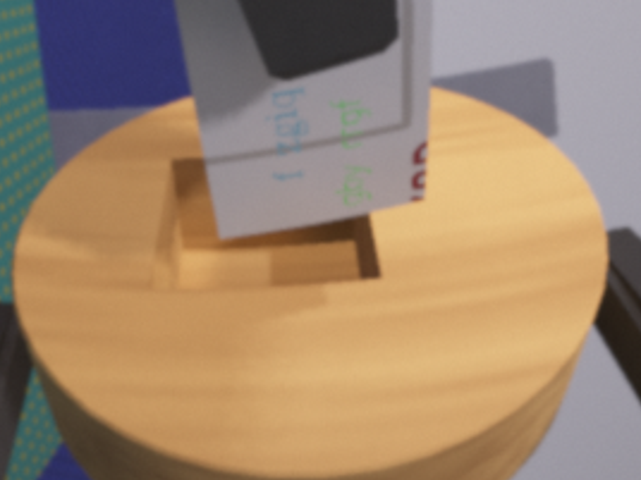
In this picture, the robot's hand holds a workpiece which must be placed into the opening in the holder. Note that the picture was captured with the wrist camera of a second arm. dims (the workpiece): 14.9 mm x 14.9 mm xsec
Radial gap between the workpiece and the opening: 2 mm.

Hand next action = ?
Swing the workpiece's back end 2.6 degrees to the right and 7.9 degrees away from the viewer, pivoting on its leading end. Turn it 6.2 degrees clockwise, as seen from its back end. Move the workpiece 3.7 mm to the left and 4.3 mm away from the viewer. Then push it straight in.
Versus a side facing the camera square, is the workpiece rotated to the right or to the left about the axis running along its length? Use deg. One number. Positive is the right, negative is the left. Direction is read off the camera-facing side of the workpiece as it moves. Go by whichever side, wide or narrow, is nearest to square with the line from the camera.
6.7
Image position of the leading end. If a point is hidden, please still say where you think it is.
[307, 161]
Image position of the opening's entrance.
[264, 214]
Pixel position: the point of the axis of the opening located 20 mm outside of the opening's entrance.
[253, 25]
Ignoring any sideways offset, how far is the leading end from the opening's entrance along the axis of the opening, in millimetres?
9.4 mm
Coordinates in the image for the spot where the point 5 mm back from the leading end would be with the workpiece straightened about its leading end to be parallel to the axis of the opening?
[306, 110]
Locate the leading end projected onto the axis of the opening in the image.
[260, 133]
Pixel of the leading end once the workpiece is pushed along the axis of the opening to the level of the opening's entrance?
[308, 243]
